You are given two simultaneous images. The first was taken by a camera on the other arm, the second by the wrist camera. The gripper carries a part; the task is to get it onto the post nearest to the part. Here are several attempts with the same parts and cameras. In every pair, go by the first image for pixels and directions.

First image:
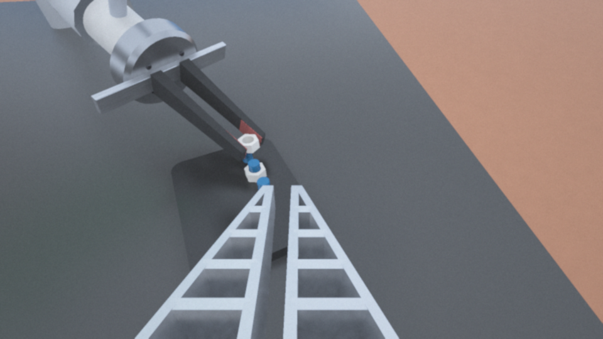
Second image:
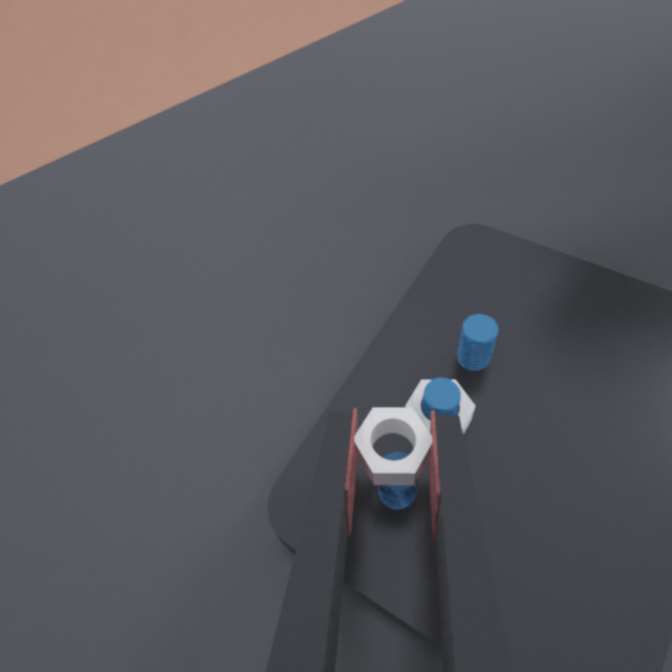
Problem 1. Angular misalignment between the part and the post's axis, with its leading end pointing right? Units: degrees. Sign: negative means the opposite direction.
0
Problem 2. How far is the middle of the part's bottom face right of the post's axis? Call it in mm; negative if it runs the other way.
3.5

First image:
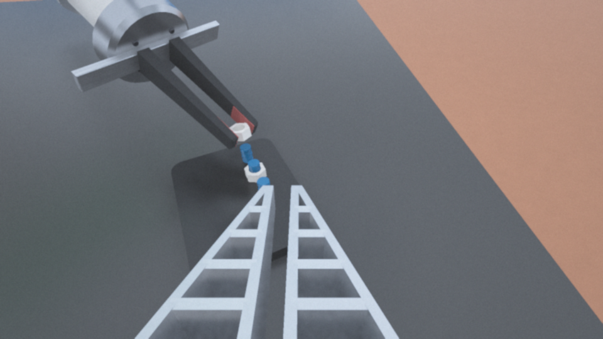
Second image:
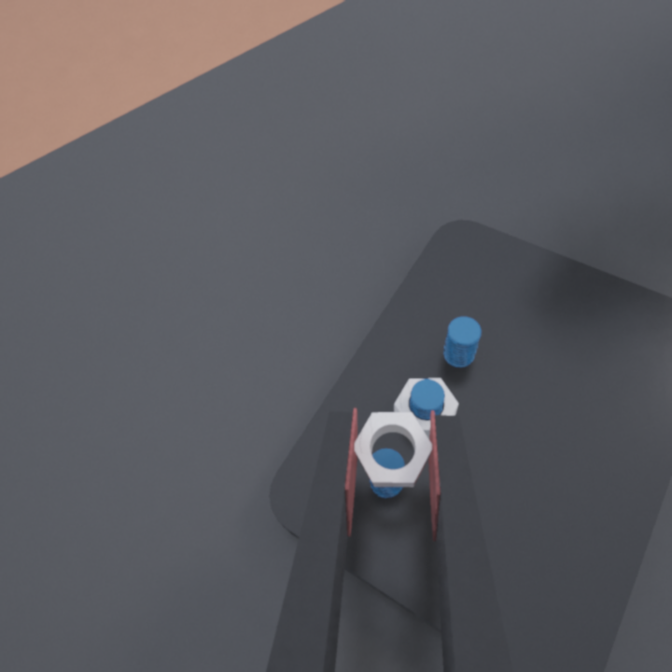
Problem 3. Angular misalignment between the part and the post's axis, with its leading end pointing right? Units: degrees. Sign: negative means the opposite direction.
3
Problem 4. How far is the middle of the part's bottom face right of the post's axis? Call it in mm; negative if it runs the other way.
-1.5

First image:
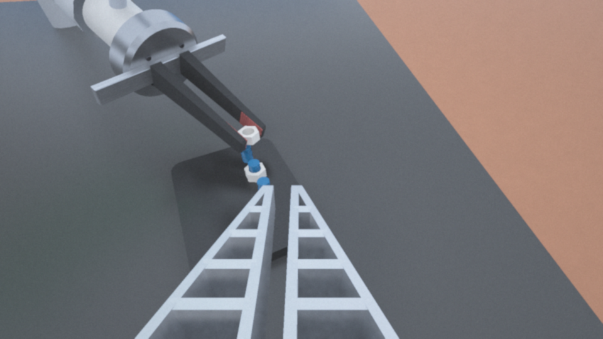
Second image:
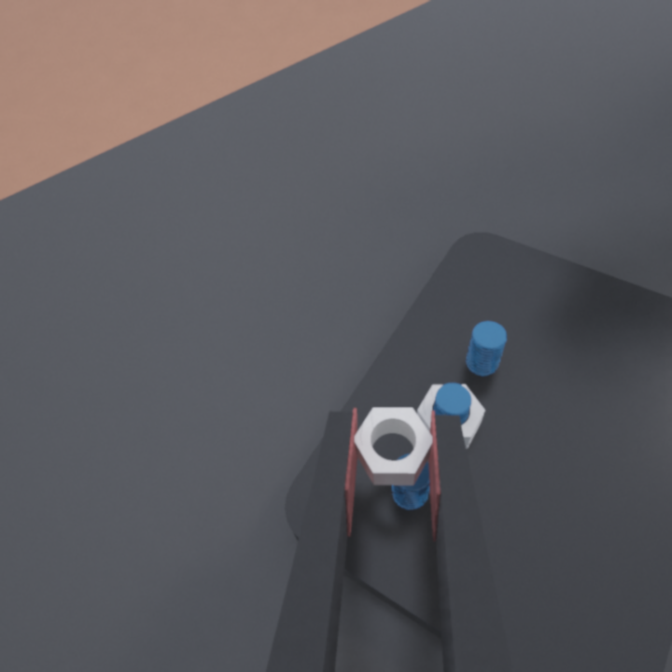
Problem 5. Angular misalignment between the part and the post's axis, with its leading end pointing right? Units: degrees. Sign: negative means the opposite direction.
0
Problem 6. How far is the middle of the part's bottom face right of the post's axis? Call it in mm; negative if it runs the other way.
5.1
